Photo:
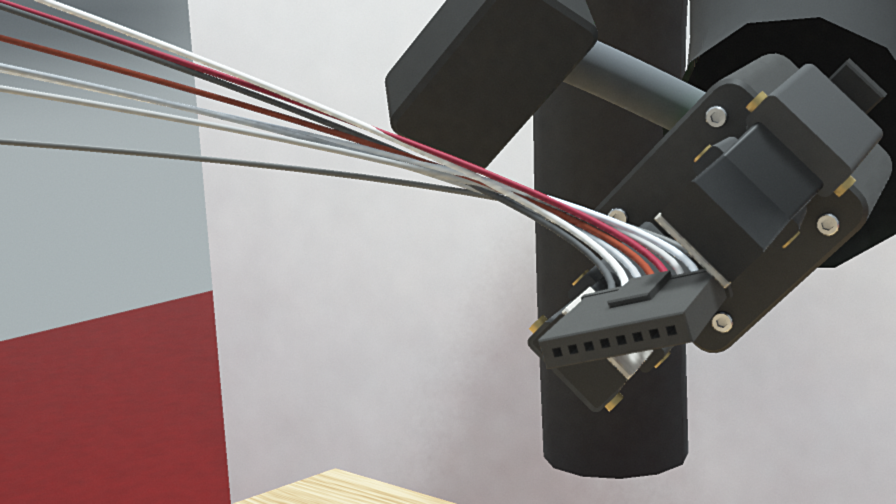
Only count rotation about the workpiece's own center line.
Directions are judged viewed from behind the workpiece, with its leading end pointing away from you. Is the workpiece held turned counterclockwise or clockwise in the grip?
Counterclockwise

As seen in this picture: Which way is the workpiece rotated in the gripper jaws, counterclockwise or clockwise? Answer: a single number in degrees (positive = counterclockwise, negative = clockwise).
-31
